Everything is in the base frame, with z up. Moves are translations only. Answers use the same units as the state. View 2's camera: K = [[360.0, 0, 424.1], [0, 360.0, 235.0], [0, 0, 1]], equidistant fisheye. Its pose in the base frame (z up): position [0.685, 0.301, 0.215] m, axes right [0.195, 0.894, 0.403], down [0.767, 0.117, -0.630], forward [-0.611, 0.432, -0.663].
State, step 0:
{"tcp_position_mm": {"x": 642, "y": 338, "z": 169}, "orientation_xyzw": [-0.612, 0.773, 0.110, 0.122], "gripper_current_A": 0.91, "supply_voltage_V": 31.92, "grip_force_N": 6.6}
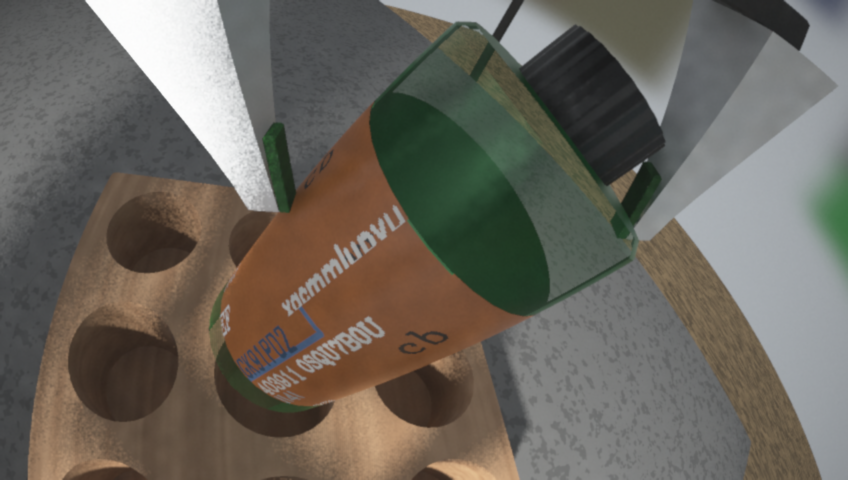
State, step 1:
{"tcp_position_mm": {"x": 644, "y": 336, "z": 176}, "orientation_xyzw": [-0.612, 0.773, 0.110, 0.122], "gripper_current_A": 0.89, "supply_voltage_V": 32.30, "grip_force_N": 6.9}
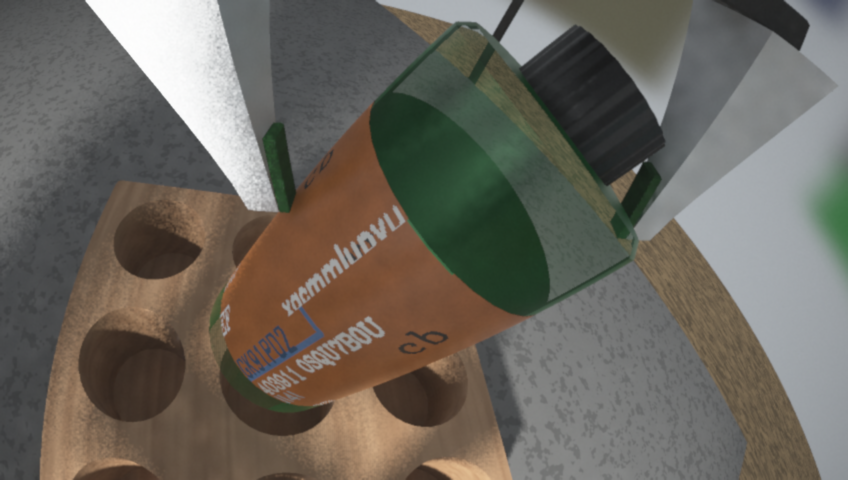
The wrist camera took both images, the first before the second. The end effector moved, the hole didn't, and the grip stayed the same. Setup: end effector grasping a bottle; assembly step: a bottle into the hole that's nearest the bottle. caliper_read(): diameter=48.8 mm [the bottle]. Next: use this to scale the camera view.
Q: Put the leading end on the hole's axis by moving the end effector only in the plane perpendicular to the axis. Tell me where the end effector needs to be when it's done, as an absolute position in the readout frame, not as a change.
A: {"x": 644, "y": 339, "z": 176}
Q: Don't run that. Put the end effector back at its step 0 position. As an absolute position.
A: {"x": 642, "y": 338, "z": 169}
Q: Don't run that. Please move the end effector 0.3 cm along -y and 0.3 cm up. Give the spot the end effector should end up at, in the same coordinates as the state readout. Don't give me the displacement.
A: {"x": 644, "y": 333, "z": 179}
